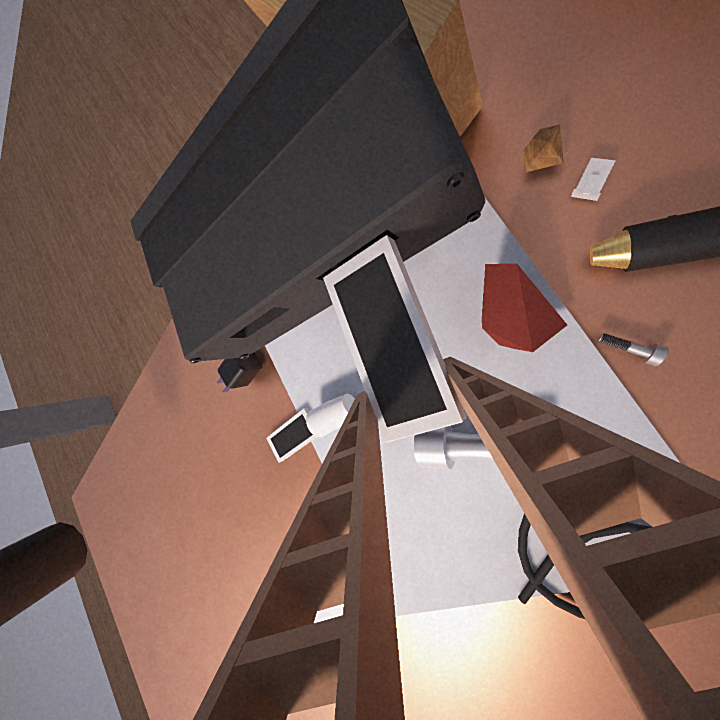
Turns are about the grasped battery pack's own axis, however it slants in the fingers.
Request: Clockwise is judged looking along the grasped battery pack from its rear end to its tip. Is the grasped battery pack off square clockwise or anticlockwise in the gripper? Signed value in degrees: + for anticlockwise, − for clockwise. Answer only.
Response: 20.3

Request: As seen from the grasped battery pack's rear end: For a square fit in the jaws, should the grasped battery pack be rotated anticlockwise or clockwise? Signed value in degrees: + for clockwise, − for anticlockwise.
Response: 20.3

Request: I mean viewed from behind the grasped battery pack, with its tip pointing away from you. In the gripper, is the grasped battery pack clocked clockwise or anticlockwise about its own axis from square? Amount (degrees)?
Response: Anticlockwise, 20.3 degrees

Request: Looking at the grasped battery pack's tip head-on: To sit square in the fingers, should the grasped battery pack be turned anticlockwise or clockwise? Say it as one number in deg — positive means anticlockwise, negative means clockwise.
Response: 20.3
